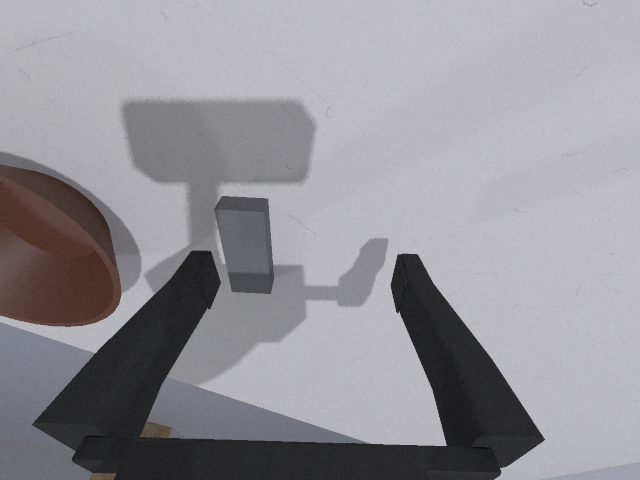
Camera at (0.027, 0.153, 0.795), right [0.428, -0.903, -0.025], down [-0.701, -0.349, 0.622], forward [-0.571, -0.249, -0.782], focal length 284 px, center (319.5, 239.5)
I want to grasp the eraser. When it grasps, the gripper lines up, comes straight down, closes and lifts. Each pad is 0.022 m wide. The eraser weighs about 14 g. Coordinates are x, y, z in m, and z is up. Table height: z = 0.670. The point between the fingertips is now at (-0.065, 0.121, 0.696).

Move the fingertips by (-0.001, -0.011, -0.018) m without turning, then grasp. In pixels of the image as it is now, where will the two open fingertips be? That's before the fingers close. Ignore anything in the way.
(247, 251) and (404, 254)

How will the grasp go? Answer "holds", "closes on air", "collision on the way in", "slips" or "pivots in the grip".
collision on the way in

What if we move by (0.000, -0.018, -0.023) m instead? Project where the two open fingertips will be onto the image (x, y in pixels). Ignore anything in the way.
(260, 248) and (412, 251)

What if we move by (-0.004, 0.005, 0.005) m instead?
(201, 276) and (381, 279)

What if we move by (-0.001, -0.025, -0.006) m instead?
(267, 276) and (430, 279)

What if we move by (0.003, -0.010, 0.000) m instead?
(238, 270) and (414, 273)

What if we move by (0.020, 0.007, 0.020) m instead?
(192, 264) and (416, 268)
